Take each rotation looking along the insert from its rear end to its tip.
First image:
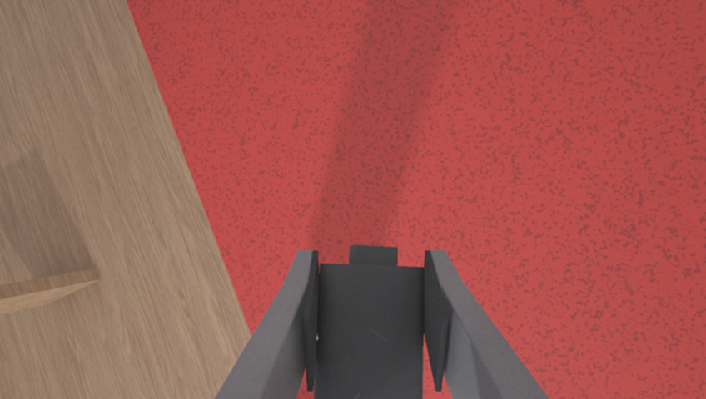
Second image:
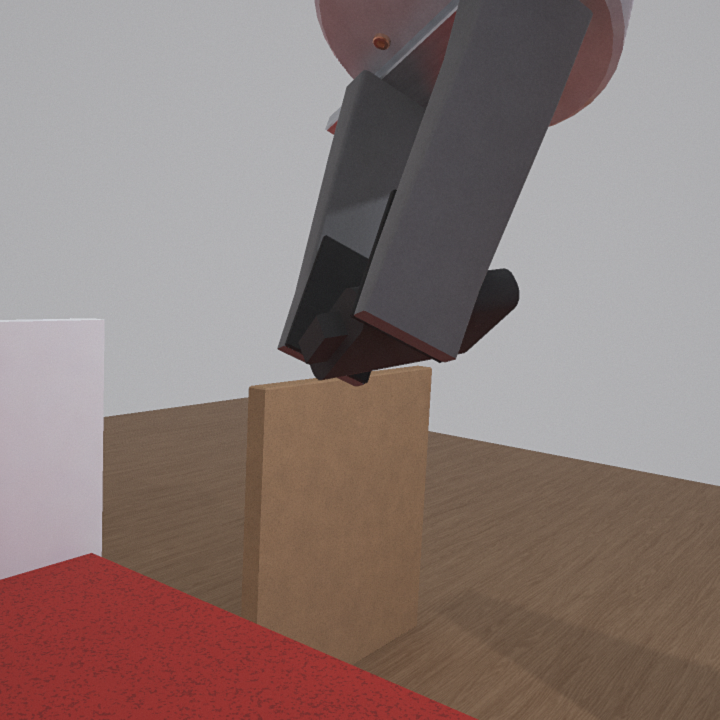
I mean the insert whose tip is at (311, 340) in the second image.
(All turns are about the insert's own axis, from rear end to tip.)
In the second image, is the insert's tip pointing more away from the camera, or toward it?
Toward

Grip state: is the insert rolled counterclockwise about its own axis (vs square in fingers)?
No
